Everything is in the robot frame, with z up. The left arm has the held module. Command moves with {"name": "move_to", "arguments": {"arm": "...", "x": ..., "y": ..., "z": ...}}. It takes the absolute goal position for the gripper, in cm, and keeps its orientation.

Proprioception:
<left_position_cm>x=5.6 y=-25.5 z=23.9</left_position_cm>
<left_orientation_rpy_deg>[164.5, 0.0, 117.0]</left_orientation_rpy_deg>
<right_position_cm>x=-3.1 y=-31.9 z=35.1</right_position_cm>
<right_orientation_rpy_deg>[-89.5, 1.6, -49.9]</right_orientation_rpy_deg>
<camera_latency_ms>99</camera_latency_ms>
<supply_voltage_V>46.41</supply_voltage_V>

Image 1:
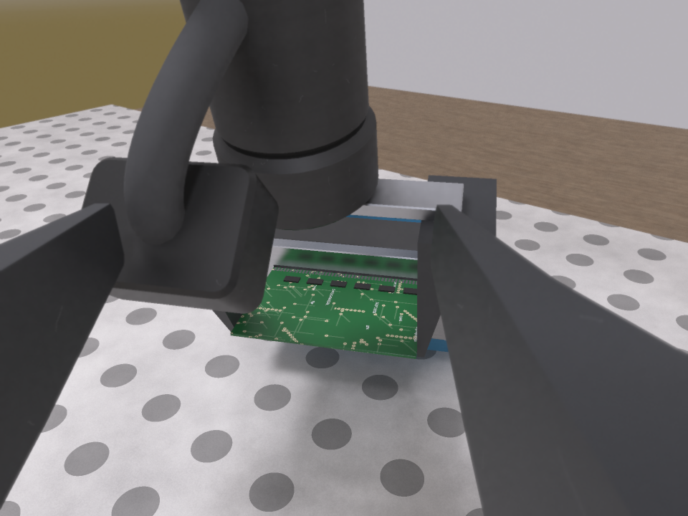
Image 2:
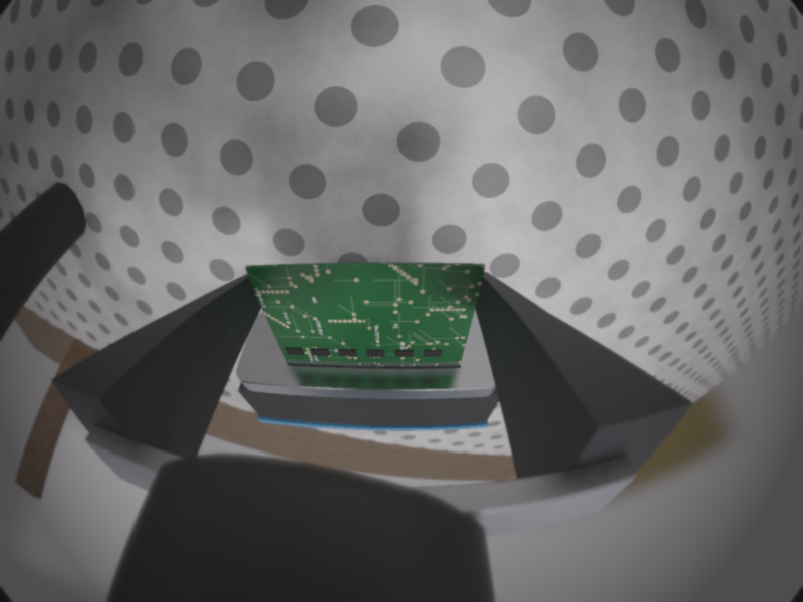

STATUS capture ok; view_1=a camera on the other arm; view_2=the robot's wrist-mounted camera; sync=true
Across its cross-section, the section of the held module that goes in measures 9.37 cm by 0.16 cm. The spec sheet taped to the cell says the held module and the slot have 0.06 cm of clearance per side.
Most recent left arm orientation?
[164.5, 0.0, 117.0]
